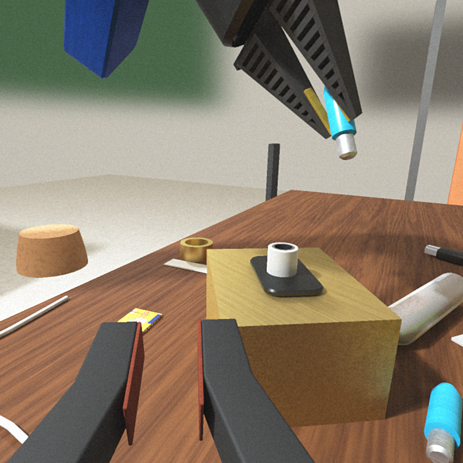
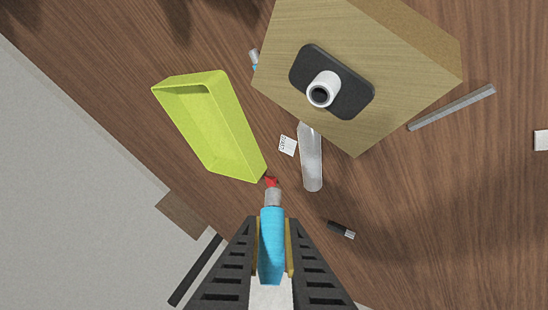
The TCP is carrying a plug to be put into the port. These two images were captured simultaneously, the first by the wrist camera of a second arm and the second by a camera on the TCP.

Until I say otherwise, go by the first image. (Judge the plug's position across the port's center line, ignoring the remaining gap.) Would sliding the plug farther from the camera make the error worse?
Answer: Yes

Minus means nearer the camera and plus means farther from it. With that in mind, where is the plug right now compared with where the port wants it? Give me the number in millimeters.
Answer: +23.7 mm

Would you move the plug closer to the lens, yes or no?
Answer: Yes

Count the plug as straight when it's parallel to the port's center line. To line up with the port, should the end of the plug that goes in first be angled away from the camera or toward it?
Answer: away

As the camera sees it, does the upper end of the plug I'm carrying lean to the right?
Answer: No

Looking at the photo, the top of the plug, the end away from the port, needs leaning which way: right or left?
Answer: right

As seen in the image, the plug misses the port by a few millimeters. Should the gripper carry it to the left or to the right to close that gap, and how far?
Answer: To the left, 31.7 mm

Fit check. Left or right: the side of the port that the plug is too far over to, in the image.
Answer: Right

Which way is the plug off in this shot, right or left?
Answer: It's off to the right.
